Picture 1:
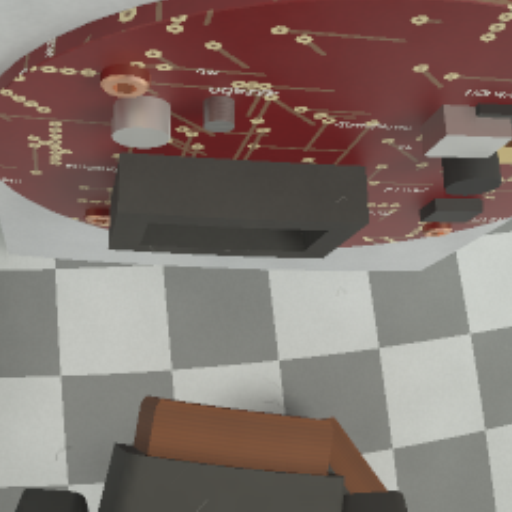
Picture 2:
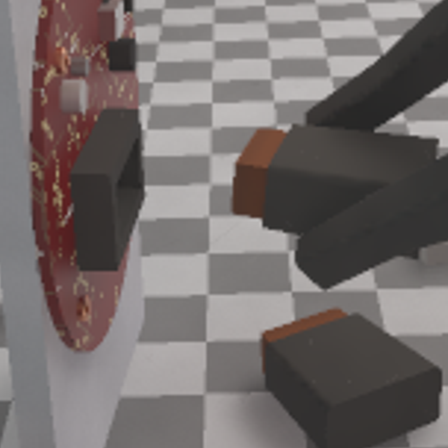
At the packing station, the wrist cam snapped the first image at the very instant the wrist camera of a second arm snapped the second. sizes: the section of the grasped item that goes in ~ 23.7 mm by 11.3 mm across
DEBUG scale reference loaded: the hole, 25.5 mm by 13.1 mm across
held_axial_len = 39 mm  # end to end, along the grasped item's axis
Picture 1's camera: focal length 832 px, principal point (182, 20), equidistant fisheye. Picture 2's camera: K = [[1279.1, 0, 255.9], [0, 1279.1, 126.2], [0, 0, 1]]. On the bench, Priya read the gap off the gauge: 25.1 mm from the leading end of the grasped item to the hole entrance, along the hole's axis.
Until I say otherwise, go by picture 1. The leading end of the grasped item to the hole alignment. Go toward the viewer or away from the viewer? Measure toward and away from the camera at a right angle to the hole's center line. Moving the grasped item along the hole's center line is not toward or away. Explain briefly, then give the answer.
Picture 1: tip at (236, 409), hole at (231, 238)
Picture 2: tip at (244, 169), hole at (129, 186)
Let g be the gap along the axis, d the offset away from picture 1's camera, and s the offset to the right in picture 1
s ≈ 0.8 mm
In picture 1 it looks 23.2 mm out along the axis: 0.97 g + 0.24 d = 23.2
In picture 2 it looks -4.1 mm across the axis (down is positive): 0.79 d - 0.61 s = -4.1
Solving: g = 25.0 mm, d = -4.6 mm
Answer: away
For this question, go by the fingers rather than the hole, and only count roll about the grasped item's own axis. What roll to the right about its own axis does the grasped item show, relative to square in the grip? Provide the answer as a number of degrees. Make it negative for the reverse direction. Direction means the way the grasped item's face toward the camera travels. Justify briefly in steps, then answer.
Across its tip, its midline runs from (153, 397) to (315, 418)
Square in the fingers, that would run from (153, 396) to (320, 419)
So it's rolled about 18° to the right
Answer: 18
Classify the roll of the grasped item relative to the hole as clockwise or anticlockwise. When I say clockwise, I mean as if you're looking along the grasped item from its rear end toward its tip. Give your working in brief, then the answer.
Across its tip, its midline runs from (153, 397) to (315, 418)
Matched to the hole, that would run from (152, 396) to (317, 418)
So it's rolled about 5° clockwise
Answer: clockwise
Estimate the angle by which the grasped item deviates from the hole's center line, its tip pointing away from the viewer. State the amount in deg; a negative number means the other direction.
-3
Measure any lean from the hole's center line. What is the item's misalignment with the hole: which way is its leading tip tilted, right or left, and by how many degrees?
Right, 8 degrees
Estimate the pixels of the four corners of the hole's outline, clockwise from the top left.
(148, 222), (328, 230), (303, 251), (139, 244)
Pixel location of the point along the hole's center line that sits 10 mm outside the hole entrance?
(231, 306)
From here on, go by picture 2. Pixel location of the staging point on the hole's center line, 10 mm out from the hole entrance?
(175, 187)
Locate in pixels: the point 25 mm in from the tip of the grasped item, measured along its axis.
(361, 186)
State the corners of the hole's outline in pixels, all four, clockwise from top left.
(137, 134), (141, 188), (120, 241), (116, 185)
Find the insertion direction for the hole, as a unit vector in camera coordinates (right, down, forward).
[-1.00, -0.01, 0.09]
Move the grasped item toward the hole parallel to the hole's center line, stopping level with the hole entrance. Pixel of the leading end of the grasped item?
(127, 167)
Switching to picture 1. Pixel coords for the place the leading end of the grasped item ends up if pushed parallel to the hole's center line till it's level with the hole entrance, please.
(236, 230)
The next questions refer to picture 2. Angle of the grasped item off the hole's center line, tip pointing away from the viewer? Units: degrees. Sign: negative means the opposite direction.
5
